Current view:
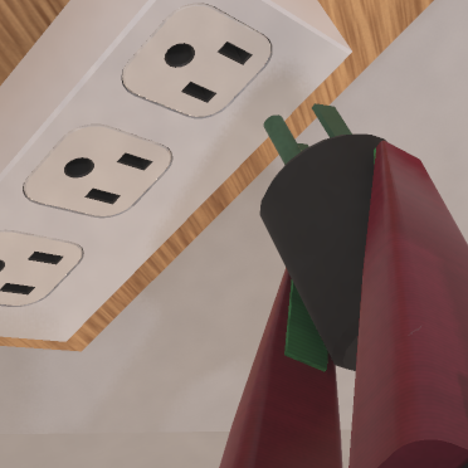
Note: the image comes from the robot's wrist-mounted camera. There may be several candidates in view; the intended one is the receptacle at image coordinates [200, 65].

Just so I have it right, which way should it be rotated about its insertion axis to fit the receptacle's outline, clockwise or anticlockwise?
Clockwise

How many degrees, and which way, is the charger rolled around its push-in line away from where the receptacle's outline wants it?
14° counterclockwise.

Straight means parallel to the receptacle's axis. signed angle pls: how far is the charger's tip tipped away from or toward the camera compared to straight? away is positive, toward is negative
-2°

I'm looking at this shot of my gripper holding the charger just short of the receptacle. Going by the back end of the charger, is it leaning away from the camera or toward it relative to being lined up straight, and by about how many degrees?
Away from the camera, 2°

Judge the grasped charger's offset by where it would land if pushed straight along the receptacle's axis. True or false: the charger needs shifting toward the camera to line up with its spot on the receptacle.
True

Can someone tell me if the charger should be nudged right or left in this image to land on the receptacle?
It should be nudged left.

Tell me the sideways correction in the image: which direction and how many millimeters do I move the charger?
Left, 12.2 mm

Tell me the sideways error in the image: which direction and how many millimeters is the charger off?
Right, 12.2 mm
